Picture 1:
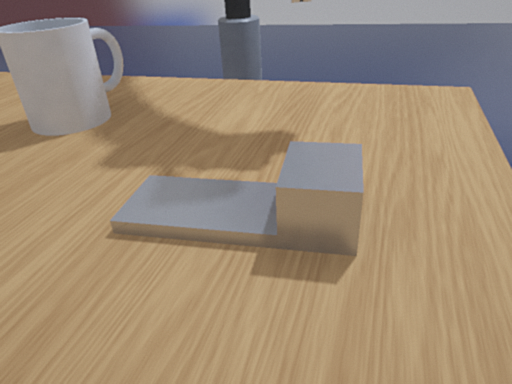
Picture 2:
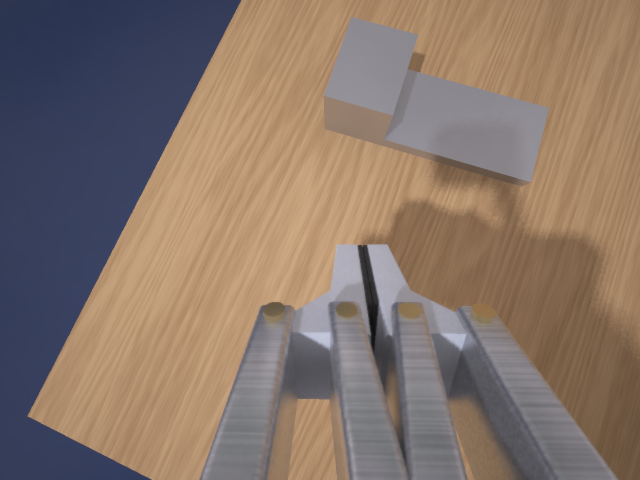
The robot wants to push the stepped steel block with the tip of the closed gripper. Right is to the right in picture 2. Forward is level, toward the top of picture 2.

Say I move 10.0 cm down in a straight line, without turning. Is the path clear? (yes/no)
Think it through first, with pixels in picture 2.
Path of the gripper's tip: (360, 274) to (344, 279)
Height above the table: 11.3 cm to 1.4 cm
Nothing is in the way.
Answer: yes
